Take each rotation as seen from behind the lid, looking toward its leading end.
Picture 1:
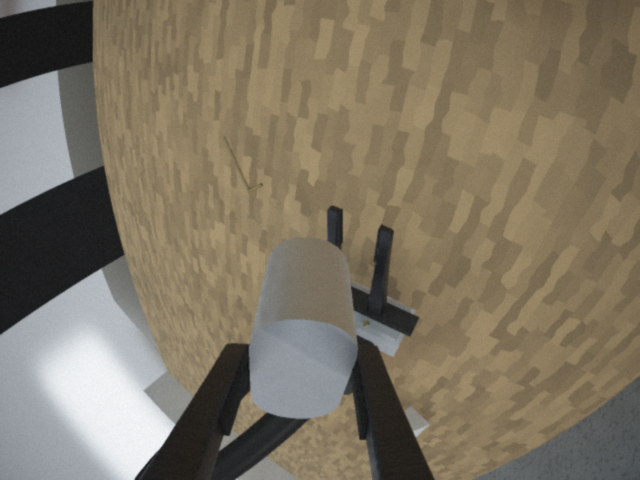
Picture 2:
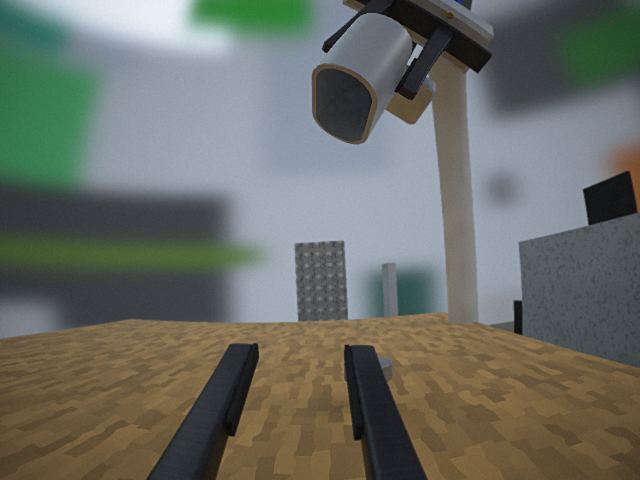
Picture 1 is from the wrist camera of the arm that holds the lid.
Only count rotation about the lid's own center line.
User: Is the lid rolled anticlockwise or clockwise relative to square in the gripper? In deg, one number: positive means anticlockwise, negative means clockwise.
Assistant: -8
